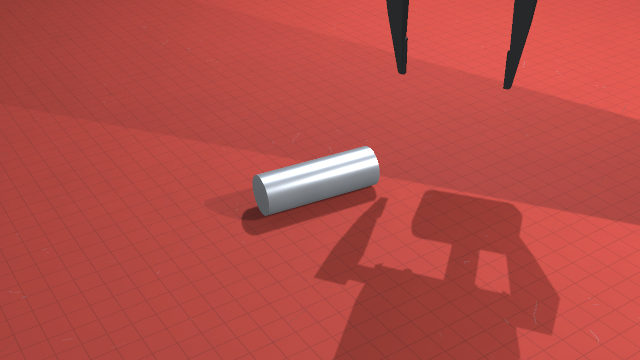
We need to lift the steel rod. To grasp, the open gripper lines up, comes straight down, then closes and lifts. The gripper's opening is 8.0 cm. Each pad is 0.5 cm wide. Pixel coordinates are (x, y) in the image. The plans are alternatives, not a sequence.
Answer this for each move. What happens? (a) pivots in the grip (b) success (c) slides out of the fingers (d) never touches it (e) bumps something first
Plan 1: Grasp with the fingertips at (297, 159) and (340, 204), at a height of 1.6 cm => b
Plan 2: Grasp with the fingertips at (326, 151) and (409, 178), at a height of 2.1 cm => c
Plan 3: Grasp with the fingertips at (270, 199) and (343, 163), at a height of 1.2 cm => e
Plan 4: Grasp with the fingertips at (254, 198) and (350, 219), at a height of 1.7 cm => c
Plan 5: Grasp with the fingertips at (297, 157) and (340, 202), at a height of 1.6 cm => b
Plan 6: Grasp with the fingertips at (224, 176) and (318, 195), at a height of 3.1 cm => c
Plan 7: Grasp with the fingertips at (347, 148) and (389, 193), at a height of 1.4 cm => a
